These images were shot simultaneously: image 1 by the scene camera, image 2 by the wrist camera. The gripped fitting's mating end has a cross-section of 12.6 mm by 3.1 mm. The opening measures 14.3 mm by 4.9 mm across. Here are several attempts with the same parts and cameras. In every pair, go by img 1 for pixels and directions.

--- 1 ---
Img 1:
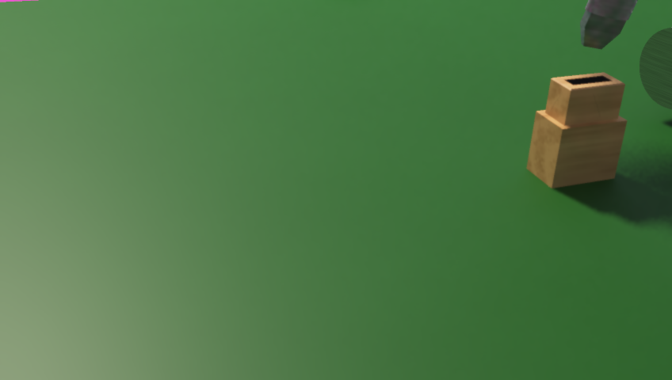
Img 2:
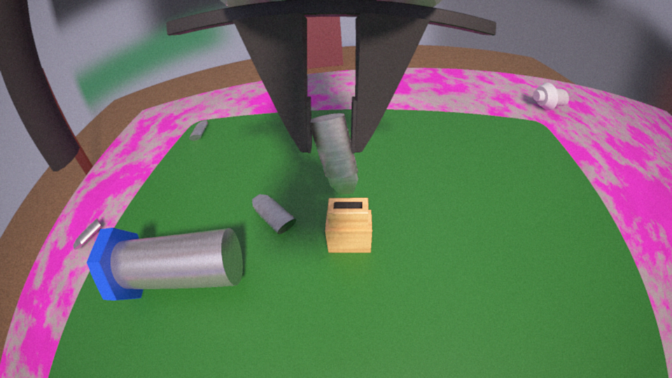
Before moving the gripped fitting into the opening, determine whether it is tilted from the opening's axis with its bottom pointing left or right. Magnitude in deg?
left, 14 degrees
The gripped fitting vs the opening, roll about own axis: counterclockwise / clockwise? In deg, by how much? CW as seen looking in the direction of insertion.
clockwise, 7 degrees
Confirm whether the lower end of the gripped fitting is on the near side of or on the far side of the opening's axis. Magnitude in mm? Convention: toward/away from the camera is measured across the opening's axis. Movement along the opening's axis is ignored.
far side, 1.3 mm
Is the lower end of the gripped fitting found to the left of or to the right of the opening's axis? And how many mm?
left, 1.0 mm
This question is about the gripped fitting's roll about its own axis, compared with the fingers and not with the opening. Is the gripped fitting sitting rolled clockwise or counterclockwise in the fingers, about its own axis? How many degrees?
clockwise, 12 degrees
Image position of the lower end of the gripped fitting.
(591, 46)
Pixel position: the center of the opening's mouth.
(588, 80)
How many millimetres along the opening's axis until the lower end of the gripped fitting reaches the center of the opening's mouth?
10.1 mm

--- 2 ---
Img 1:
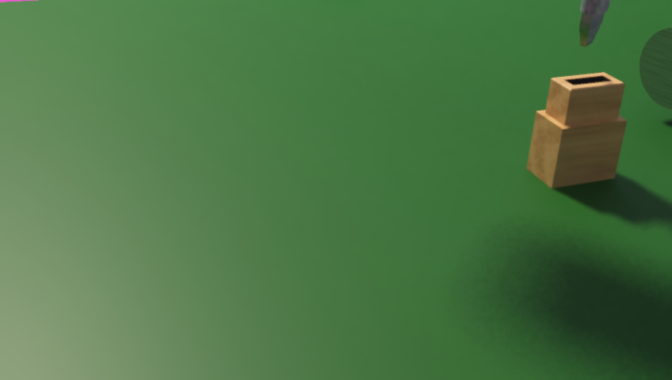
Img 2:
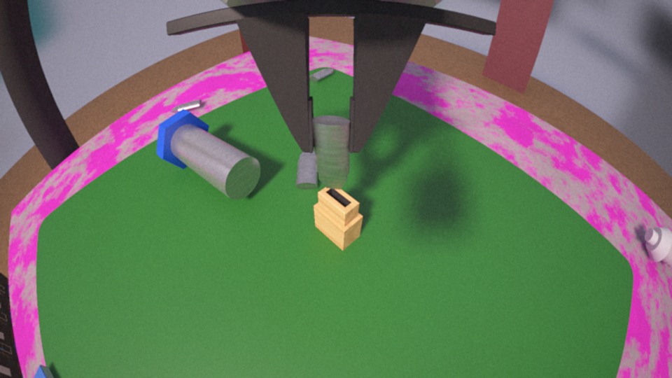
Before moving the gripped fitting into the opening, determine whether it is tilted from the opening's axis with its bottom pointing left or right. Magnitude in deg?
left, 2 degrees
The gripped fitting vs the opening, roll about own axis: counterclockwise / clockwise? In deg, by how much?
counterclockwise, 35 degrees
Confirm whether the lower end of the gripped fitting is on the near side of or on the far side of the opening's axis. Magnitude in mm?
far side, 2.8 mm
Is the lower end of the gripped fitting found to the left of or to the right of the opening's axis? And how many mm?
left, 2.5 mm
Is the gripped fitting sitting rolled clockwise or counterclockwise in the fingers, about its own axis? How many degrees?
clockwise, 11 degrees
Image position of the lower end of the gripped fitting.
(586, 44)
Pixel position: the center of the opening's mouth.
(588, 80)
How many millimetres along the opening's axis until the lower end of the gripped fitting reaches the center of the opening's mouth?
10.2 mm

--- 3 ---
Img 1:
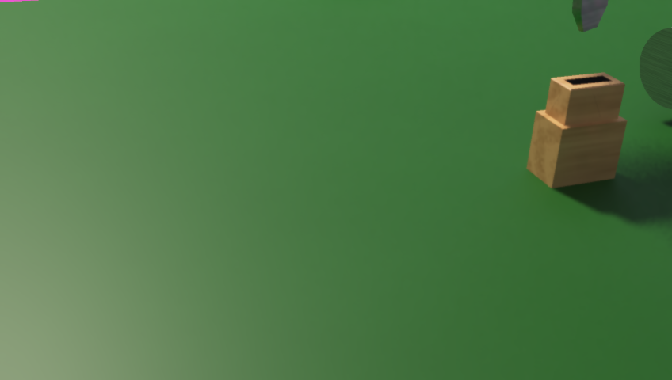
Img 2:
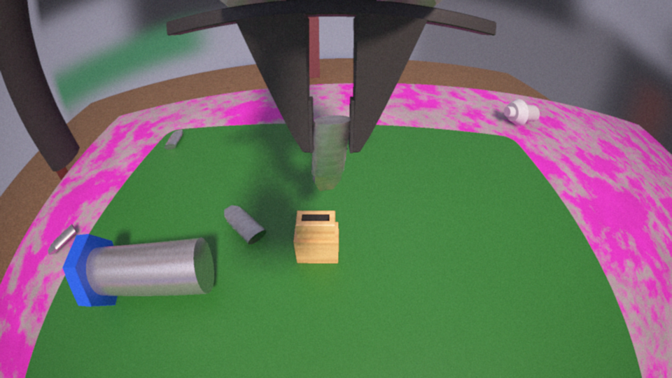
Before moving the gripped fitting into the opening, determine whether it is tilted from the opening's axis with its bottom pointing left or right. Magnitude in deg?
right, 5 degrees
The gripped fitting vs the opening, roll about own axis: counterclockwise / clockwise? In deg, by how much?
counterclockwise, 18 degrees
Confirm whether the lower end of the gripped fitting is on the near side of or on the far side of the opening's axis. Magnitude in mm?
near side, 5.5 mm
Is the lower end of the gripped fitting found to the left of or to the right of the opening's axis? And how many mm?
left, 2.8 mm
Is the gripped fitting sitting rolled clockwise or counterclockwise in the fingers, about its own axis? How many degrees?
counterclockwise, 18 degrees
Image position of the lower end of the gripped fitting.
(588, 29)
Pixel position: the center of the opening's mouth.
(588, 80)
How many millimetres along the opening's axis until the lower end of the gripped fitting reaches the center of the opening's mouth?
17.2 mm
